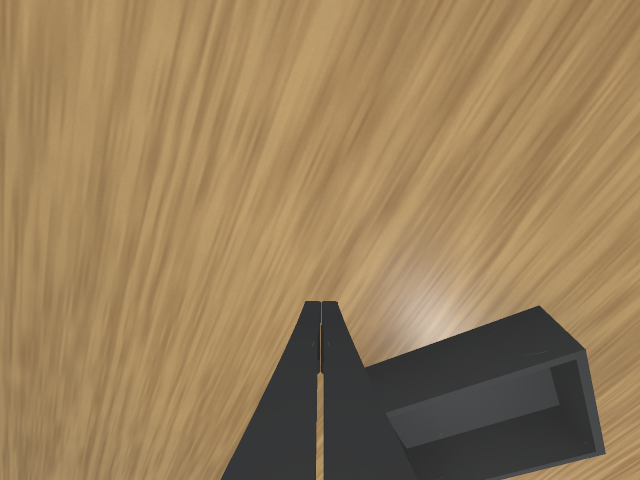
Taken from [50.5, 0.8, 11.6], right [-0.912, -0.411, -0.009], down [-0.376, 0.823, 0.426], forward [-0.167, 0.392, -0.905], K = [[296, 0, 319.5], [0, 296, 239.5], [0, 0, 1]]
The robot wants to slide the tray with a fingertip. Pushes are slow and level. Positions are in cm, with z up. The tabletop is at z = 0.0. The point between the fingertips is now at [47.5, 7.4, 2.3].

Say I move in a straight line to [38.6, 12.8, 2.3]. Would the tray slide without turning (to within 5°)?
No

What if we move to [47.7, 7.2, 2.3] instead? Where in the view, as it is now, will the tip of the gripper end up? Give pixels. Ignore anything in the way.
[318, 302]

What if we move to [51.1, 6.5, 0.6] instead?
[250, 233]

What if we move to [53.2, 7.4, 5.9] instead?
[111, 320]

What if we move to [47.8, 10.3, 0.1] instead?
[291, 320]

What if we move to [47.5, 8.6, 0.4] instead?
[310, 300]
